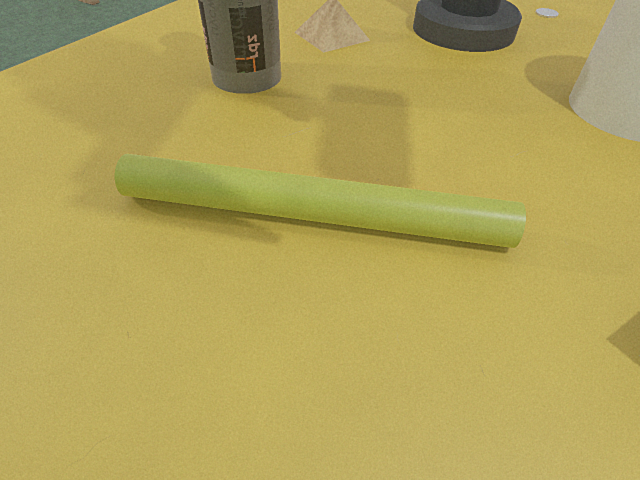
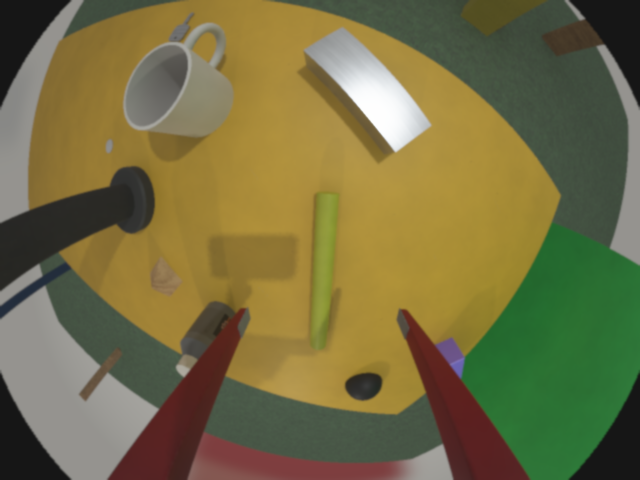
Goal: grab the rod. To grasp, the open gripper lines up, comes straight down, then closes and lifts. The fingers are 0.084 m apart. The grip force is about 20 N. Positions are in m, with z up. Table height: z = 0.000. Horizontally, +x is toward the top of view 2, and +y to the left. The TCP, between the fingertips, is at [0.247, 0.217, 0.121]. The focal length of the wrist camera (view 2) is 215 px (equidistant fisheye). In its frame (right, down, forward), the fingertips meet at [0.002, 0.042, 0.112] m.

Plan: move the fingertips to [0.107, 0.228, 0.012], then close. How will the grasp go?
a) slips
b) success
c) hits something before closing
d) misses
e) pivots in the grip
b

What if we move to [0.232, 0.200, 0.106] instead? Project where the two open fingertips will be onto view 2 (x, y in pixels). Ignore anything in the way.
[284, 317] and [409, 315]

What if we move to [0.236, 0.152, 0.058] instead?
[351, 278] and [441, 275]

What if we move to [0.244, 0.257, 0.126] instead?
[189, 314] and [326, 326]

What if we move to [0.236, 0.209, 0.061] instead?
[281, 279] and [383, 279]

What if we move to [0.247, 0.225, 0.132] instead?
[230, 322] and [388, 327]

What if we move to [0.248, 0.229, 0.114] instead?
[234, 302] and [375, 306]

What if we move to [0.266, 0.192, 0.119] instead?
[290, 285] and [441, 281]

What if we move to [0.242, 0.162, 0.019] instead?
[336, 252] and [416, 252]
